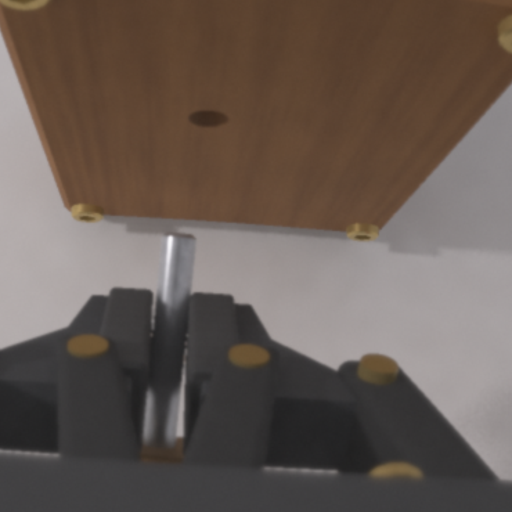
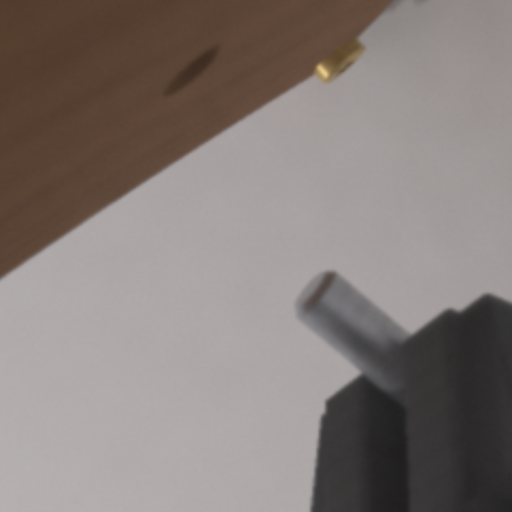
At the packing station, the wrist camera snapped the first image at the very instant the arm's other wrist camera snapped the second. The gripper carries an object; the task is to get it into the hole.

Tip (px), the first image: x=179, y=233
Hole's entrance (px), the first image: x=208, y=119
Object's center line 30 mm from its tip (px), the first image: x=157, y=450
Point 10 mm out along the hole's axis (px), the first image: x=205, y=183
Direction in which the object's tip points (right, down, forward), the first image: [0.10, -0.98, -0.16]
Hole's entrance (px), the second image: x=193, y=70
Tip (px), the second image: x=309, y=289
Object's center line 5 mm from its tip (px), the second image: x=358, y=330
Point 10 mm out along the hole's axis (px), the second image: x=278, y=167
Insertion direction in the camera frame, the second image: [-0.65, -0.74, -0.14]
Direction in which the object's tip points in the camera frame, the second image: [-0.72, -0.60, -0.35]
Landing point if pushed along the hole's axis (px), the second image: x=150, y=108
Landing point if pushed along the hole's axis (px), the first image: x=186, y=109
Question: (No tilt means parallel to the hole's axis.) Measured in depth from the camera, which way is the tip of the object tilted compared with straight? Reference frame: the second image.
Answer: Toward the camera
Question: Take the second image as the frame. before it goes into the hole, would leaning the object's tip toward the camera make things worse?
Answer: yes
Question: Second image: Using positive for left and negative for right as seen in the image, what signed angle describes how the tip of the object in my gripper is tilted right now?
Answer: 8°
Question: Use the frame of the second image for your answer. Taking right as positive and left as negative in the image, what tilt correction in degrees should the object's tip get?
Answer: 8°
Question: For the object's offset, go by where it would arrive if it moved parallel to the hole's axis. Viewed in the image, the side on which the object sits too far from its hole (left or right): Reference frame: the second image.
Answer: Left
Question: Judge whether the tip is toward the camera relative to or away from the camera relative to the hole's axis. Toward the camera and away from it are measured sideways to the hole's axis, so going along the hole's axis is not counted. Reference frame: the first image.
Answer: Toward
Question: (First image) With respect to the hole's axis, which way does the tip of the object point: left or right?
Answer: Right
